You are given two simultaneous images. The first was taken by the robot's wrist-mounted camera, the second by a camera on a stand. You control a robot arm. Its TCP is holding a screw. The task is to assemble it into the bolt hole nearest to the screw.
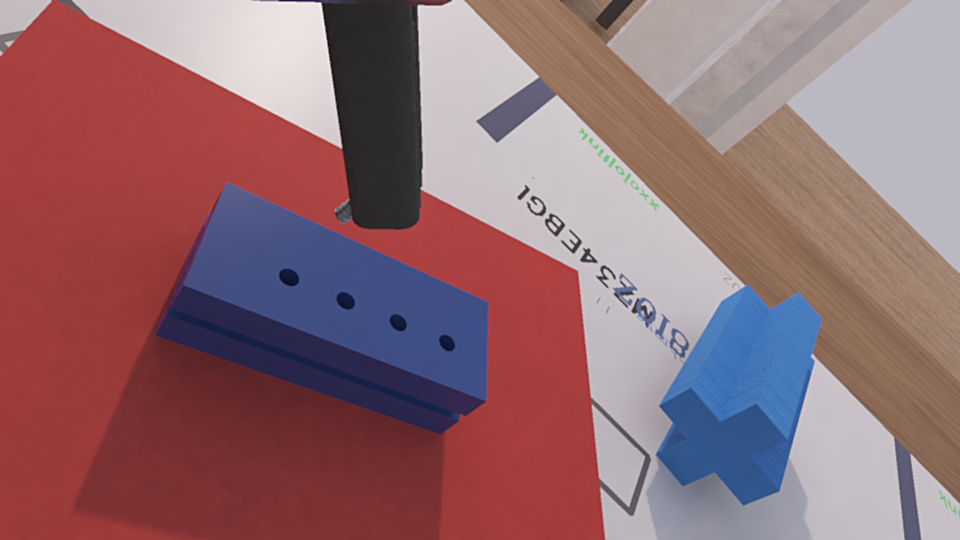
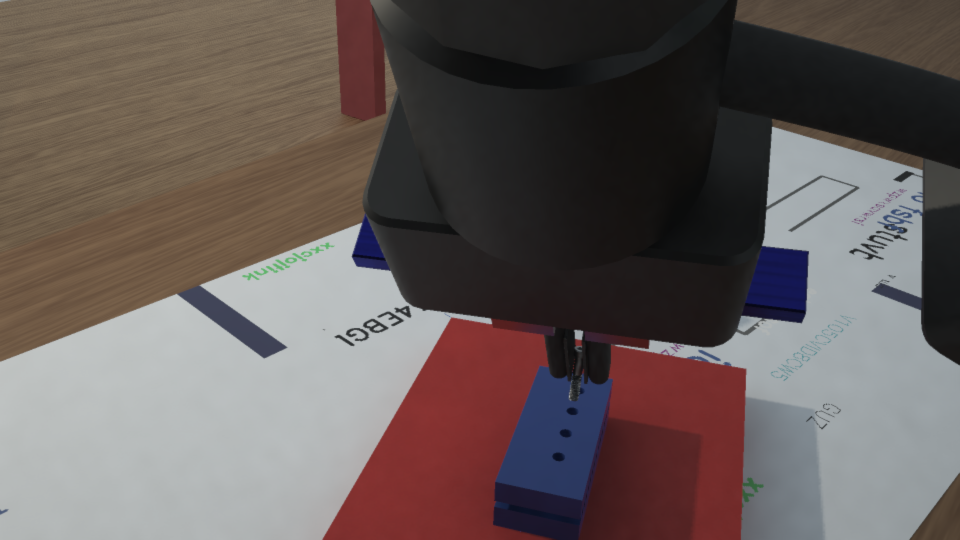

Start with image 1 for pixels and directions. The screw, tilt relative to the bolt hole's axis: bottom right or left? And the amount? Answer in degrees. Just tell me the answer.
Left, 12°

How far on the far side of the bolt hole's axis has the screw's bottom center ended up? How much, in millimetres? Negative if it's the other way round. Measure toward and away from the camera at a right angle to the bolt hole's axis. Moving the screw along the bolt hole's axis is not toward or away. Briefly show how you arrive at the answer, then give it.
Image 1: bottom at (341, 215), bolt hole at (289, 277)
Image 2: bottom at (573, 399), bolt hole at (558, 456)
Let g be the gap along the axis, d the offset away from image 1's camera, and s the offset to the right in image 1
s ≈ 0.8 mm
In image 1 it looks 13.2 mm out along the axis: 0.65 g + 0.76 d = 13.2
In image 2 it looks 2.8 mm across the axis (right is positive): -0.91 d + 0.41 s = 2.8
Solving: g = 23.5 mm, d = -2.7 mm
Answer: -2.7
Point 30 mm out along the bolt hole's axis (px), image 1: (361, 179)
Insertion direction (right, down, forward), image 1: [-0.57, 0.54, 0.62]
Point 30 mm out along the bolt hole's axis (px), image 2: (565, 379)
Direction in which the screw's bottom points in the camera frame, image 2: [-0.11, 0.94, 0.32]
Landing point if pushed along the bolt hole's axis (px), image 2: (567, 458)
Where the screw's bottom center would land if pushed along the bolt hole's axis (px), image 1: (286, 288)

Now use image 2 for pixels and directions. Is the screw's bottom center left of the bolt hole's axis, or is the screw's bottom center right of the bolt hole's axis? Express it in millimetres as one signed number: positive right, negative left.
2.8

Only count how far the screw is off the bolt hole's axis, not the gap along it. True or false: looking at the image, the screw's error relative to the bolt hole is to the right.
True
